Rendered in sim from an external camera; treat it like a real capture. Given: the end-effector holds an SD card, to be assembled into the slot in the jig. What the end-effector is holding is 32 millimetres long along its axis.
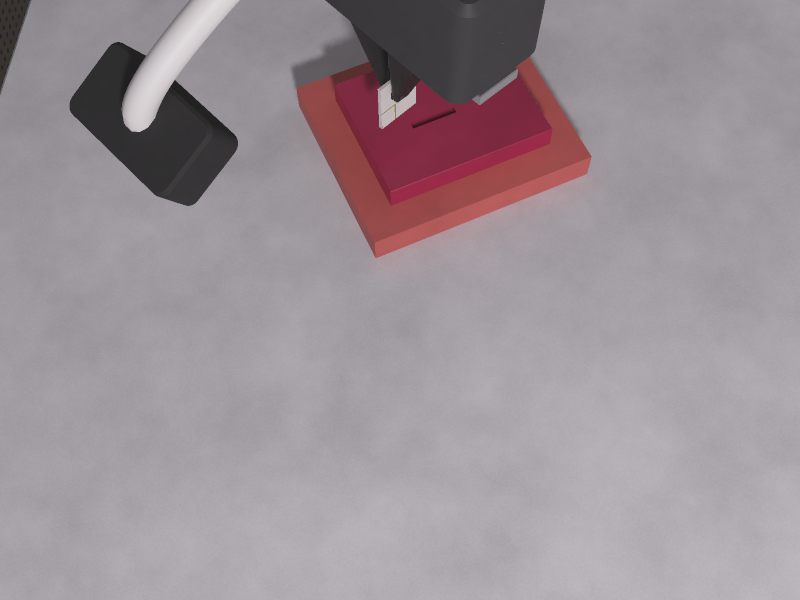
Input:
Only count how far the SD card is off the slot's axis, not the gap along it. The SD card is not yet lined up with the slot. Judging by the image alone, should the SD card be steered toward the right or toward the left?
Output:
Toward the right
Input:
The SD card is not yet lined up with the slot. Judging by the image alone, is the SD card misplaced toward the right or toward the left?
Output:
Toward the left
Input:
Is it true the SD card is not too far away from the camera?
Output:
Yes
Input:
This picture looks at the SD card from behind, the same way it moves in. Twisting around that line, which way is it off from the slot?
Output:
Counterclockwise.
